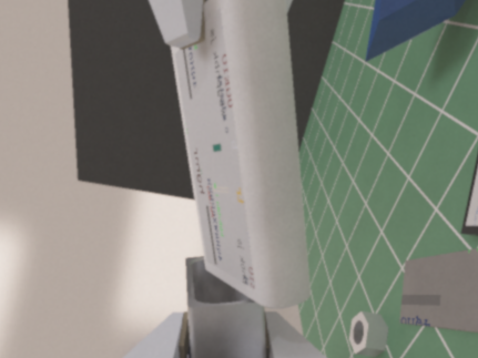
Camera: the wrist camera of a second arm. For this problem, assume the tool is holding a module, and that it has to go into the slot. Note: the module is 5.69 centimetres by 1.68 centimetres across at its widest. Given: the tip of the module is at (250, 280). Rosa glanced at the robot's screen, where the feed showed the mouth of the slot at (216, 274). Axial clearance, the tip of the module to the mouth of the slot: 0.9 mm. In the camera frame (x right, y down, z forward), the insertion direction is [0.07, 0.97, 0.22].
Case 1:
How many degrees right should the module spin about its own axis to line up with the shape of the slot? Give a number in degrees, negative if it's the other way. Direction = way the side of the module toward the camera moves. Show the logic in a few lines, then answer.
Across its tip, its midline runs from (231, 286) to (268, 275)
Matched to the slot, that would run from (229, 284) to (271, 277)
So it's rolled about 18° right
Answer: -18
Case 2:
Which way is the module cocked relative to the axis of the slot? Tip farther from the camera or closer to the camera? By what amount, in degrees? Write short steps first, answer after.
If it were straight, the module would be seen about 72° from end-on
It's seen about 70° from end-on
Its back end leans 72 - 70 = 2° closer to the camera, so its tip points farther from the camera
Answer: 2° farther
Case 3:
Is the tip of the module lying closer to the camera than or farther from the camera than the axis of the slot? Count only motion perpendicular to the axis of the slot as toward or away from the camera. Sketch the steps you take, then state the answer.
Tip at (250, 280), slot at (216, 274)
Gap along the axis ≈ 0.9 mm
Pushed straight in, it lands at (250, 283)
Its miss has a component of 10.0 px closer to the camera
Scale that way ≈ 0.81 px/mm
Offset = 10.0 / 0.81 = 12.3 mm
Answer: closer
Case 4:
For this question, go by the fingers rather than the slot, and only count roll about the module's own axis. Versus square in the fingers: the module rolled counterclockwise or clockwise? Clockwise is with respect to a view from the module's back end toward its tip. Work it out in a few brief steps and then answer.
Across its tip, its midline runs from (231, 286) to (268, 275)
Square in the fingers, that would run from (235, 287) to (264, 274)
So it's rolled about 19° clockwise
Answer: clockwise
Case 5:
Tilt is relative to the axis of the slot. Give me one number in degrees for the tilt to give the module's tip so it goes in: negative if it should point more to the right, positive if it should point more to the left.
+5°
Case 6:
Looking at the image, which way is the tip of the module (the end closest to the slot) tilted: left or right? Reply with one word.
right
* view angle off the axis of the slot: 73°
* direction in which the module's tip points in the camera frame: [0.15, 0.96, 0.24]
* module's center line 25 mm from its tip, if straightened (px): (247, 212)
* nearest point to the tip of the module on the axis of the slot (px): (216, 272)
